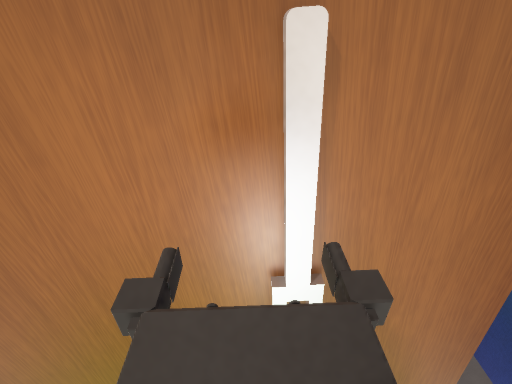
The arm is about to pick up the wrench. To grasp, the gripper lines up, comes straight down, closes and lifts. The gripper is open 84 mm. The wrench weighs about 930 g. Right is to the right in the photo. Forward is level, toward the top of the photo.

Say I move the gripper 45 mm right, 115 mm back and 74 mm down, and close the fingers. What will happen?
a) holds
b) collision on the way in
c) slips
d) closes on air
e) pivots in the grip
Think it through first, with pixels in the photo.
Open fingertips: (253, 283) and (333, 280)
Their height above the table: 7 mm
Way in: clear.
The fingers overlap it by 7 mm from their tips.
Width at the pads: 53 mm
Once gripped, the pads press on it head-on.
Weight: about 930 g
Center of mass: (298, 222), 80 mm horizontally from the middle of where it's gripped
That's more twist than the pads can resist.
Answer: e

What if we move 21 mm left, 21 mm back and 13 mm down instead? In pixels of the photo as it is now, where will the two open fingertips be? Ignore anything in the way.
(157, 265) and (283, 261)

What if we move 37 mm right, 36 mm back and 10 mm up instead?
(244, 308) and (376, 303)

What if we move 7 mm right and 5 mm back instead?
(193, 261) and (332, 257)

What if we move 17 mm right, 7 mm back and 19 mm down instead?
(213, 243) and (339, 238)
